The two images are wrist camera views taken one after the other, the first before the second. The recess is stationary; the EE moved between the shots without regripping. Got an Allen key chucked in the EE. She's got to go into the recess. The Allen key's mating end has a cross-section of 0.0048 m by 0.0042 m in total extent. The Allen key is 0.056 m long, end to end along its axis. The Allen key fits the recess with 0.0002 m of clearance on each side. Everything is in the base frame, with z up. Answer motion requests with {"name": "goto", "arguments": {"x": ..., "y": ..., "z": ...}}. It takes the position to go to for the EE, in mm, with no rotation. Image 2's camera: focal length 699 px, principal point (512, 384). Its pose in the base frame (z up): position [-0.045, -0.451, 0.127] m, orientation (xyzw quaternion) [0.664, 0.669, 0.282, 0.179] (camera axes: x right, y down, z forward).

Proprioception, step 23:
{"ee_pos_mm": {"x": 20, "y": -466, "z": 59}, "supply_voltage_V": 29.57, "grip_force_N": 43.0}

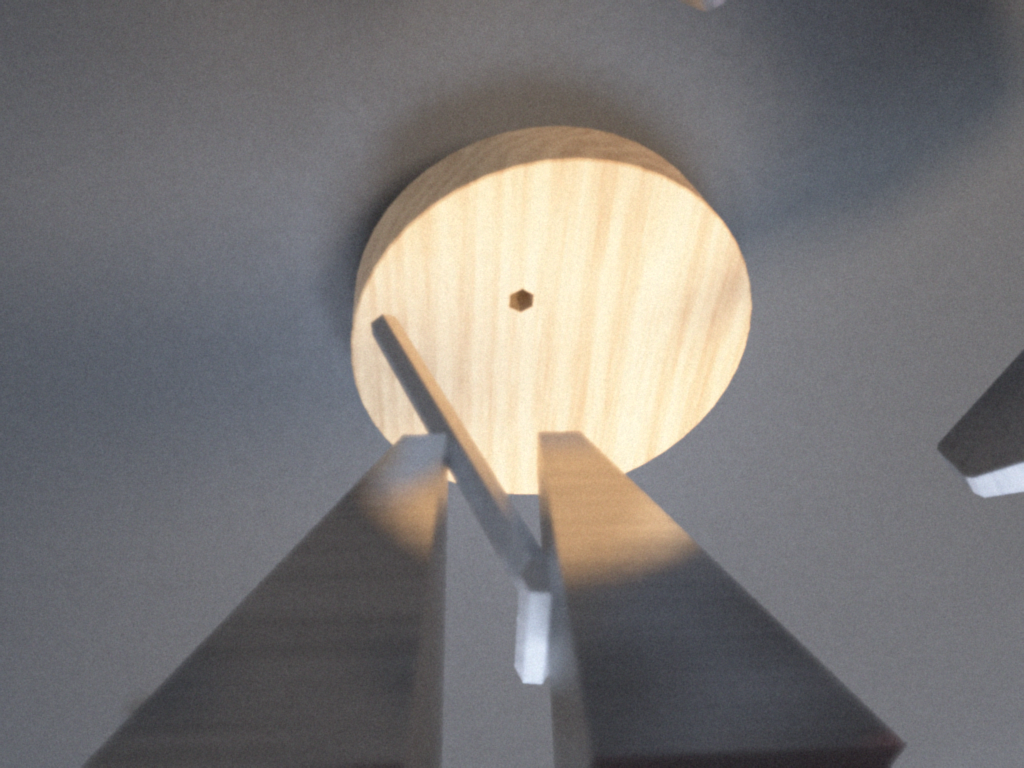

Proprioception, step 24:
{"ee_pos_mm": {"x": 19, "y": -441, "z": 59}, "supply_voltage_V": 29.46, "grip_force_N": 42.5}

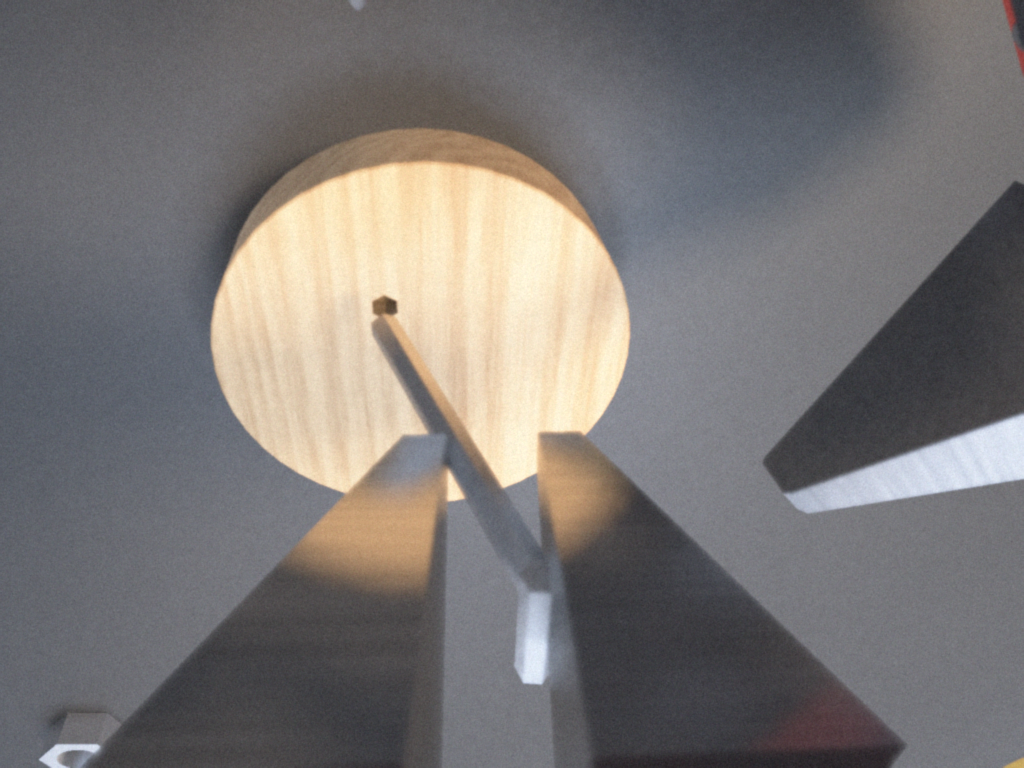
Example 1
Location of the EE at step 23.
{"x": 20, "y": -466, "z": 59}
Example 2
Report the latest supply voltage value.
29.46 V
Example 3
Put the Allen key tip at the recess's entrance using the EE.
{"name": "goto", "arguments": {"x": 24, "y": -441, "z": 45}}
